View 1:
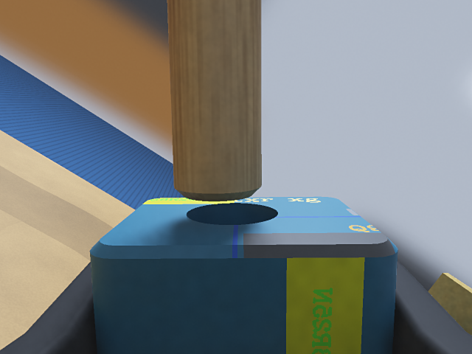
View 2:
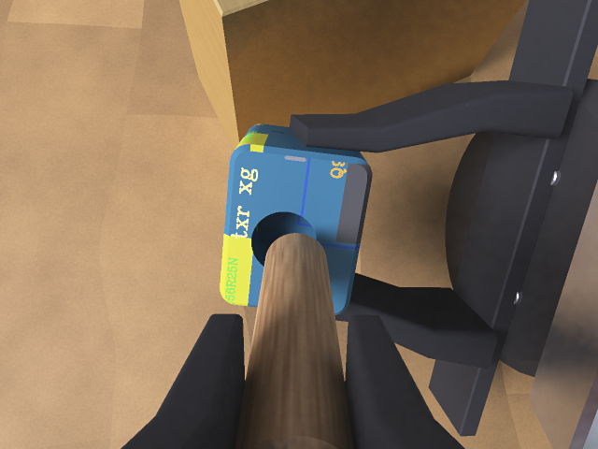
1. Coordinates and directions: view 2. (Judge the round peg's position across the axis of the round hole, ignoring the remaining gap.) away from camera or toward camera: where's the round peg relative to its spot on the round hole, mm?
away from camera, 2.2 mm
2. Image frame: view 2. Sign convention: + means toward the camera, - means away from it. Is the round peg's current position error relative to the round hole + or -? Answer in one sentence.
The error is -.
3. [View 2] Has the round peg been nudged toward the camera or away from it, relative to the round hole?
Away from it
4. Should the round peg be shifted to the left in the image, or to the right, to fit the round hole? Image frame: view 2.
It should be shifted to the left.
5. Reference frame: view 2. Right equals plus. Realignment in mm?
-2.8 mm
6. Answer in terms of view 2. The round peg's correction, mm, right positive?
-2.8 mm
